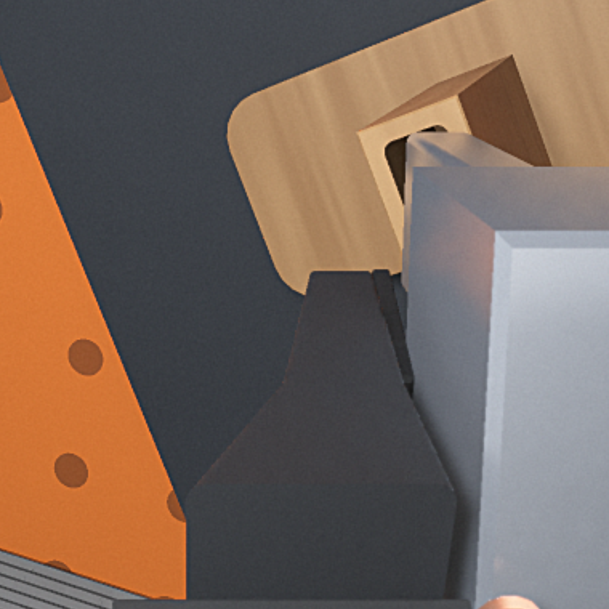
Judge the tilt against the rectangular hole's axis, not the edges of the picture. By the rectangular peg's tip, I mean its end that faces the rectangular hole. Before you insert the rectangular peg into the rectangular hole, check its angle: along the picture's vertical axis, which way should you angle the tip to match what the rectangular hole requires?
Up
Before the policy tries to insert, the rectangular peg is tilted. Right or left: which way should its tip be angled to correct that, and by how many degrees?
Right, 19 degrees
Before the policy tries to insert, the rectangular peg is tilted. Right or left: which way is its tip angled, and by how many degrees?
Left, 19 degrees
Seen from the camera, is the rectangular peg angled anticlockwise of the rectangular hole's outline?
No
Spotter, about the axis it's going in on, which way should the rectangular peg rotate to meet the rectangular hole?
Counterclockwise
